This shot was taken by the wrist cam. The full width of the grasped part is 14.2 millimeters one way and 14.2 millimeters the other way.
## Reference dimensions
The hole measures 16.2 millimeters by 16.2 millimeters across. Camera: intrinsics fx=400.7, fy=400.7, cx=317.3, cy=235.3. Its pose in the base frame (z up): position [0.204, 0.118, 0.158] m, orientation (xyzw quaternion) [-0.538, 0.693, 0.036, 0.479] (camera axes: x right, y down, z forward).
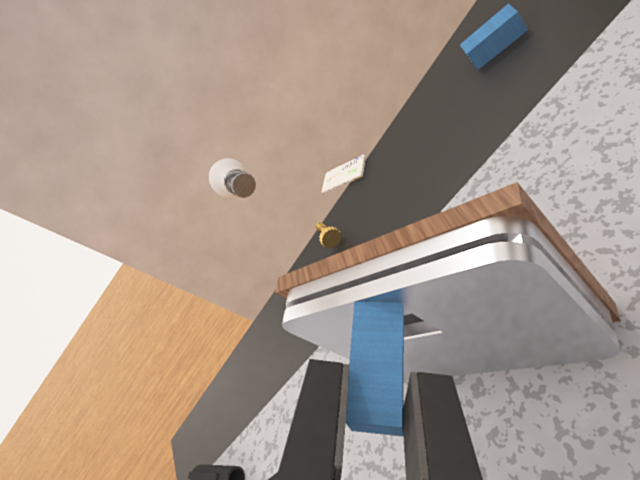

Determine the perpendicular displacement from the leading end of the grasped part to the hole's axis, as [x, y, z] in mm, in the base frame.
[0.1, 0.7, -14.3]
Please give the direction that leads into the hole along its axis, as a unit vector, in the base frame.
[0.99, -0.12, 0.00]
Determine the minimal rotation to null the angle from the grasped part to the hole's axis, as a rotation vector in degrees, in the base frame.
[0, 0, 0]
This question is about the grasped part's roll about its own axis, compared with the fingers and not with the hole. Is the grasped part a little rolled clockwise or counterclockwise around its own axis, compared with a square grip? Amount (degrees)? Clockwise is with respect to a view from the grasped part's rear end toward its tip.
Counterclockwise, 9°
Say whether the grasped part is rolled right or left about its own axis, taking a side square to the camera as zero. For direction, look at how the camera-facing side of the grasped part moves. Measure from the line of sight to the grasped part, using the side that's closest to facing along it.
Left
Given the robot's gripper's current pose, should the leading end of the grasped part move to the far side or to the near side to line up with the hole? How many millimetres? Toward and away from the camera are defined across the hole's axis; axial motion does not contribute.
Far side, 12 mm
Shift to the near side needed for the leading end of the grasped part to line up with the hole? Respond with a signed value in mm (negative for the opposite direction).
-12
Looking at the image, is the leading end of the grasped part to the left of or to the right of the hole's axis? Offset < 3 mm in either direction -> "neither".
Left
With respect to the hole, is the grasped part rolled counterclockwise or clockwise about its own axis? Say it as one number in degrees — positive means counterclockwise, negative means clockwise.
-34
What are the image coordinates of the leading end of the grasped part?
(379, 312)
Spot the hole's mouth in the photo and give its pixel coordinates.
(405, 327)
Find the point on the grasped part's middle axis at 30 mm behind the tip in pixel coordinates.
(375, 416)
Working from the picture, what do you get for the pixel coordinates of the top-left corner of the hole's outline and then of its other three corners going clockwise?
(370, 323), (411, 314), (440, 332), (399, 339)
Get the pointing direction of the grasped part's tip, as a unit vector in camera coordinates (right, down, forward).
[0.12, -0.83, 0.55]
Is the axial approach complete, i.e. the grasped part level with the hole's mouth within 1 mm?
Yes
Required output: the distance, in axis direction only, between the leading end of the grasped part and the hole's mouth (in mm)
0 mm
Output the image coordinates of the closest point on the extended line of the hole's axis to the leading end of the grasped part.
(405, 328)
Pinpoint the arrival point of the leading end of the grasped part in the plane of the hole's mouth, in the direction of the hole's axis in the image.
(379, 311)
